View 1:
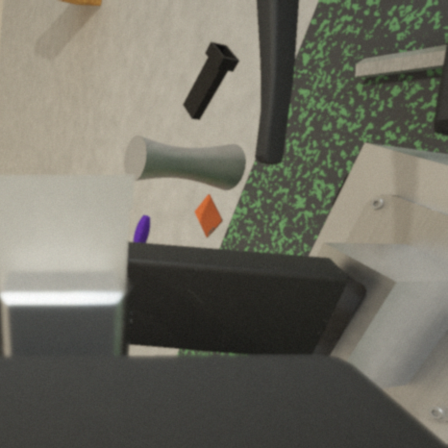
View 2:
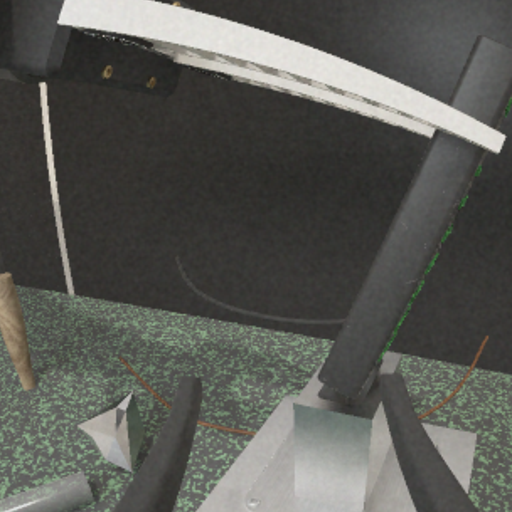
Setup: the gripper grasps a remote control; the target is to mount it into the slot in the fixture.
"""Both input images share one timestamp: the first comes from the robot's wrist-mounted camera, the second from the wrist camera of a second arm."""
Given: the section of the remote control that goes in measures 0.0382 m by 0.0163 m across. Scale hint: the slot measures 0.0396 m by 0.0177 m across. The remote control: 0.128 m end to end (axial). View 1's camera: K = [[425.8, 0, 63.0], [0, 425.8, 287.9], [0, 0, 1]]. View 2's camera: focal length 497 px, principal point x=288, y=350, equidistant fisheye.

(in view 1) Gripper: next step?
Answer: Swing the remote control's back end 8° down in the image and 20° towards the camera, pivoting on its leading end. Move the remote control 4.1 mm down in the image and 3.1 mm away from the camera. Then slide it straight in.
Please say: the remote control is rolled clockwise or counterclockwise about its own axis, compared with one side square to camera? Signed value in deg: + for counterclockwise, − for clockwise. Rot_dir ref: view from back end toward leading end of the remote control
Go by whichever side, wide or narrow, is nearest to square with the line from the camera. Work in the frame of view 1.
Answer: -32
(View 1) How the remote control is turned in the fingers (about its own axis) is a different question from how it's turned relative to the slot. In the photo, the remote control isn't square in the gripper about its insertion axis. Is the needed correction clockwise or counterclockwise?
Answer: Counterclockwise
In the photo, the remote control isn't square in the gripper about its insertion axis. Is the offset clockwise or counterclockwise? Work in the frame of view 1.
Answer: Clockwise
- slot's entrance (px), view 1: x=323, y=320
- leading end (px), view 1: x=318, y=310
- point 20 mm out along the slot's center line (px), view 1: x=284, y=323
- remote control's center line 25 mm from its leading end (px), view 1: x=252, y=304
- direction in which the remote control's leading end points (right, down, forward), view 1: [1.00, 0.08, -0.02]
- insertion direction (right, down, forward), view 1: [0.94, -0.02, 0.35]
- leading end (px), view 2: x=349, y=370
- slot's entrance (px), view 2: x=352, y=376
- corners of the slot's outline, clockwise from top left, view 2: x=345, y=351, x=384, y=358, x=360, y=406, x=315, y=397
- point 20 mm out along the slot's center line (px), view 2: x=354, y=332
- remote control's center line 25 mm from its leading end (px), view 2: x=377, y=317
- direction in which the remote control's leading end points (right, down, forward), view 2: [-0.35, 0.80, 0.49]
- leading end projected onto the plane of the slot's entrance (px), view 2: x=349, y=382
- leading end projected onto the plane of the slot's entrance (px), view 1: x=329, y=309
